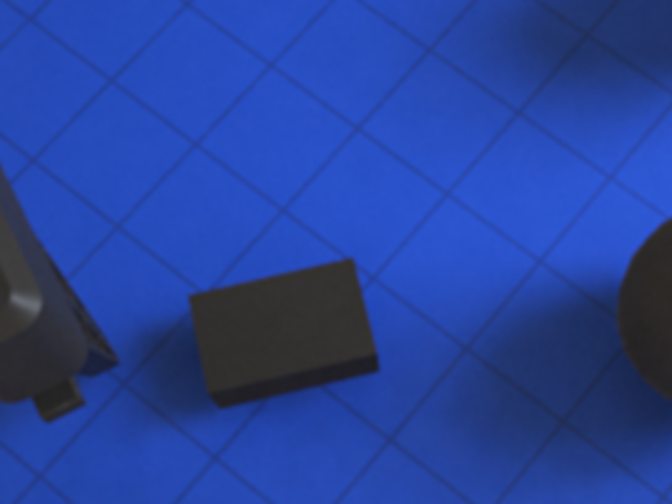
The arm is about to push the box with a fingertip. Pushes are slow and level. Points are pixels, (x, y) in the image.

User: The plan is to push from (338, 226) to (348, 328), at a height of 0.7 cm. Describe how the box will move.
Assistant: It slides, and turns clockwise by about 35° (seen from above).
